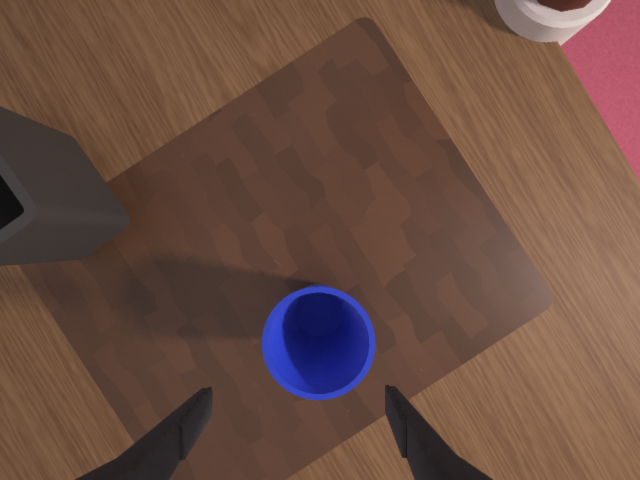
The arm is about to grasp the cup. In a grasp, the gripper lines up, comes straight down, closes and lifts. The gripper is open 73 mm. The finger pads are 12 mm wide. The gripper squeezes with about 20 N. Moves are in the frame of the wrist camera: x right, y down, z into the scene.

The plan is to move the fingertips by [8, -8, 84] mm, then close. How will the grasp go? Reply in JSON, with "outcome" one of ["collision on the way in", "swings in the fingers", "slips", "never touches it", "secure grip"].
{"outcome": "secure grip"}

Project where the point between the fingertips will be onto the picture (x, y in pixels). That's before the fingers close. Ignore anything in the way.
[318, 325]

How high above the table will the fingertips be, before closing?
45 mm

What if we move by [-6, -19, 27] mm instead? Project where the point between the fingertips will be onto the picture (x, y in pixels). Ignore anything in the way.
[290, 333]

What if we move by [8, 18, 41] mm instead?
[317, 393]

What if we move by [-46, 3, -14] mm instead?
[175, 425]

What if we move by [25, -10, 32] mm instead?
[350, 350]

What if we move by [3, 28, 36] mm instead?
[308, 415]

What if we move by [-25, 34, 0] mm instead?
[240, 478]

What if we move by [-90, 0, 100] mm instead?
[188, 329]

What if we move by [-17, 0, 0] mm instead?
[257, 399]
